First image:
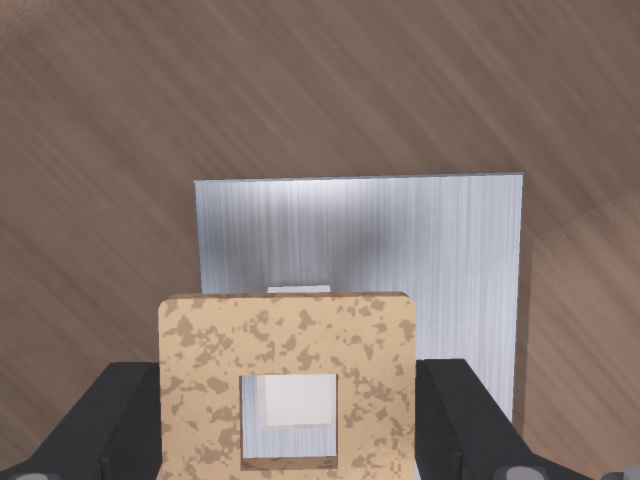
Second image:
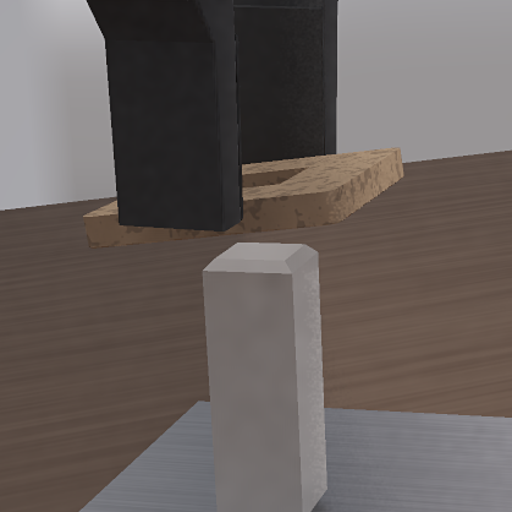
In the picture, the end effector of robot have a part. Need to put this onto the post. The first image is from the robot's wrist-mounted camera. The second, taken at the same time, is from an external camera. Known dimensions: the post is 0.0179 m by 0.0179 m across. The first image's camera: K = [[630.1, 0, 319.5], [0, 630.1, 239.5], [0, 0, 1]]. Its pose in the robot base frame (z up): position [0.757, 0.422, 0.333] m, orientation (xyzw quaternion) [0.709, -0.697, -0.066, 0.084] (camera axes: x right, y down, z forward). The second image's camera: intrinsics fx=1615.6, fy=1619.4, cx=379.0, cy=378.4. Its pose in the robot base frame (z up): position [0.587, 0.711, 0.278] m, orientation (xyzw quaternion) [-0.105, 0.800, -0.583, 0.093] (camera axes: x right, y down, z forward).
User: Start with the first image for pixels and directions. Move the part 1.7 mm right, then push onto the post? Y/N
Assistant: No. Tilt the part's rear end 7 deg away from the camera, pivoting on its leading end. Then make that move, and slide it straight on.
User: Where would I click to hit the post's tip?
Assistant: [298, 394]
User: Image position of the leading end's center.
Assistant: [289, 411]
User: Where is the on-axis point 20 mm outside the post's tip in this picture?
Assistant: [297, 443]
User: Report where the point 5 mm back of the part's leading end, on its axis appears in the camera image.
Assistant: [289, 421]
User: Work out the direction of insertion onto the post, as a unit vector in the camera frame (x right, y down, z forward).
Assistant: [-0.02, -0.21, 0.98]
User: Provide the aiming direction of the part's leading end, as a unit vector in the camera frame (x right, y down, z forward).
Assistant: [-0.04, -0.09, 1.00]
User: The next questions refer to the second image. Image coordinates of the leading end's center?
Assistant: [253, 210]
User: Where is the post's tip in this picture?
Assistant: [260, 251]
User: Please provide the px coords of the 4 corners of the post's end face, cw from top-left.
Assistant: [214, 258], [238, 242], [305, 244], [284, 260]
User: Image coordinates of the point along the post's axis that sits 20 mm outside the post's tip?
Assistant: [255, 148]
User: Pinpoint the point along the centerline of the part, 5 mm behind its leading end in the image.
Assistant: [249, 185]
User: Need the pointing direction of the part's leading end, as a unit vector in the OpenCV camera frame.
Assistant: [0.15, 0.96, 0.26]
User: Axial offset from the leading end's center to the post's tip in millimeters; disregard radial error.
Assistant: 8.3 mm
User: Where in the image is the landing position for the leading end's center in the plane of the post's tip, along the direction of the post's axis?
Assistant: [255, 253]
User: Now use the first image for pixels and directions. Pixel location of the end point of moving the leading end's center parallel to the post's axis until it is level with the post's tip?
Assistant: [290, 393]
